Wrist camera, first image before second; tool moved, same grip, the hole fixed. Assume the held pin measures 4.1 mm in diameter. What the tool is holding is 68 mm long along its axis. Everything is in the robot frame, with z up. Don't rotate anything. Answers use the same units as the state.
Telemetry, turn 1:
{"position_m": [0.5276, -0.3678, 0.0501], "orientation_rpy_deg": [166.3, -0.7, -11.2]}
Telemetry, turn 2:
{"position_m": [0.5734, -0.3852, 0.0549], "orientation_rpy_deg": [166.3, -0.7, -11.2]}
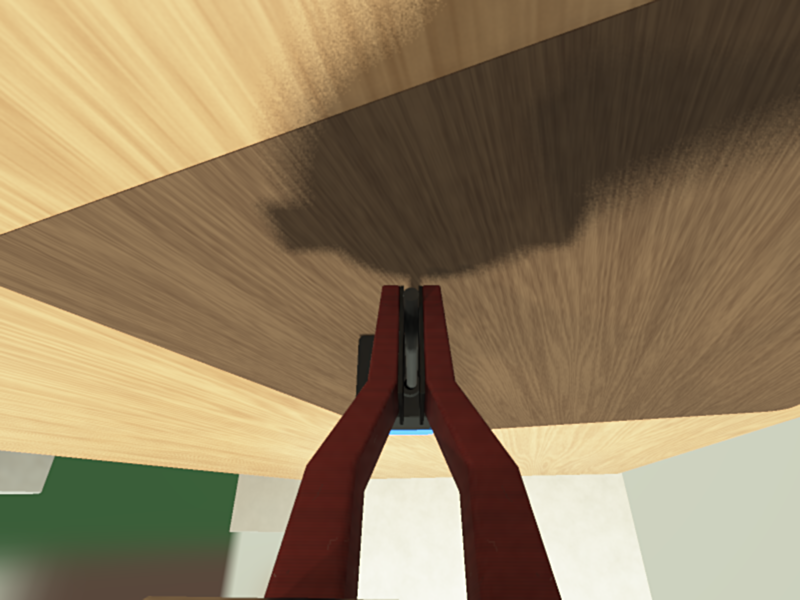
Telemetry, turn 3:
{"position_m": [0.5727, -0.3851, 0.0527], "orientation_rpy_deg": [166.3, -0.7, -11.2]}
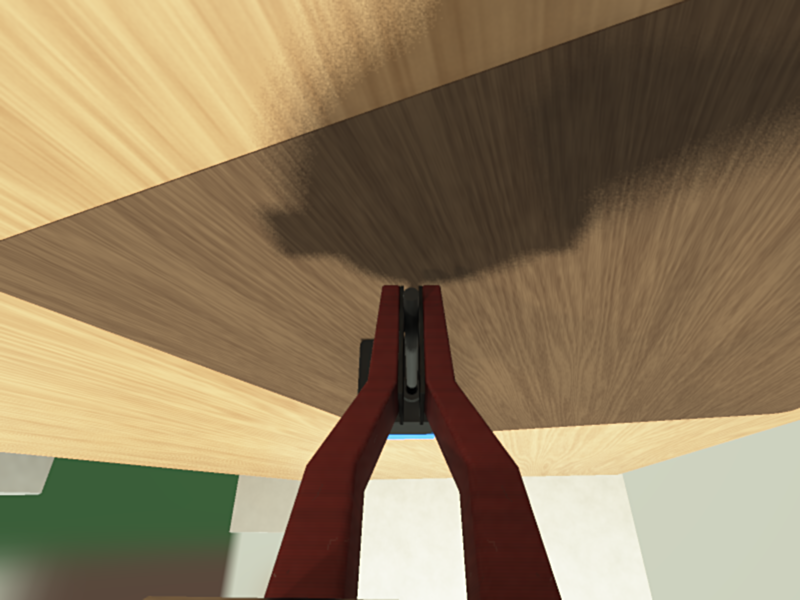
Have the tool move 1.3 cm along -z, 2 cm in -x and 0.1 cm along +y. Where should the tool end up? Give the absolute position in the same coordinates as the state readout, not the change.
[0.5527, -0.3841, 0.0397]
